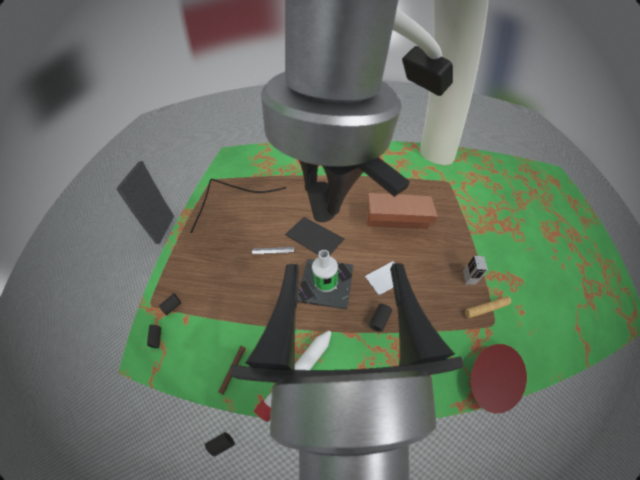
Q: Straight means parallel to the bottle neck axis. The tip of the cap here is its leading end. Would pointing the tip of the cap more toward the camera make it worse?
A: Yes

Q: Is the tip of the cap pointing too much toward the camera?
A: Yes

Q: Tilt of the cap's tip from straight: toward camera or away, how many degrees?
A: Toward, 8°

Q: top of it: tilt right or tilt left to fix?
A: right

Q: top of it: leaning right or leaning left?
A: left

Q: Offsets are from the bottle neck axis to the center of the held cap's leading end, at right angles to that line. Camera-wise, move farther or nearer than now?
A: Farther

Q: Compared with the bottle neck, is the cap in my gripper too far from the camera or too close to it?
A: It's too close to the camera.

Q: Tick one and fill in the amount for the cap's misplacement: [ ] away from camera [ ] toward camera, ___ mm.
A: Toward camera, 6.4 mm

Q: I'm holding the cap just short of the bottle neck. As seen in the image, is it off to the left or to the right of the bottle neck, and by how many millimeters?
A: To the right, 2.7 mm

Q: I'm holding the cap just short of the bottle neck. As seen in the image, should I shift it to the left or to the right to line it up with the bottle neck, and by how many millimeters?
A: To the left, 2.7 mm

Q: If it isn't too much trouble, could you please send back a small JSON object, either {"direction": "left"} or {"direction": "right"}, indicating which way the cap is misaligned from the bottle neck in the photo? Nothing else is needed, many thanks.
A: {"direction": "right"}
